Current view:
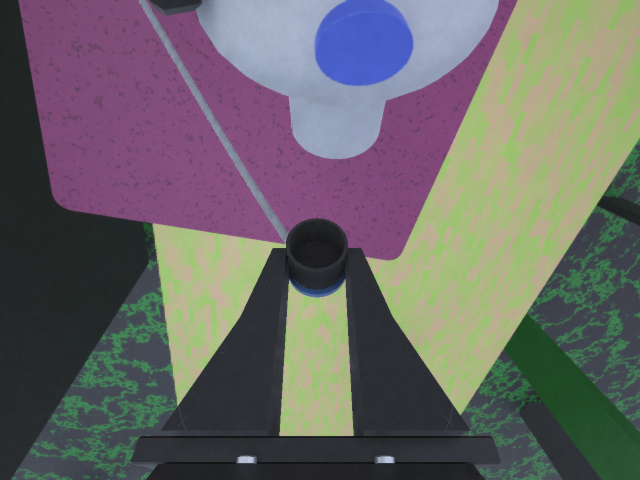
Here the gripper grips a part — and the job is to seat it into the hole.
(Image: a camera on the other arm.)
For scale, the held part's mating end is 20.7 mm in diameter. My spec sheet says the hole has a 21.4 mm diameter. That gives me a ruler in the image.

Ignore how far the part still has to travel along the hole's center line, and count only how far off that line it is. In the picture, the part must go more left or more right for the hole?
More left
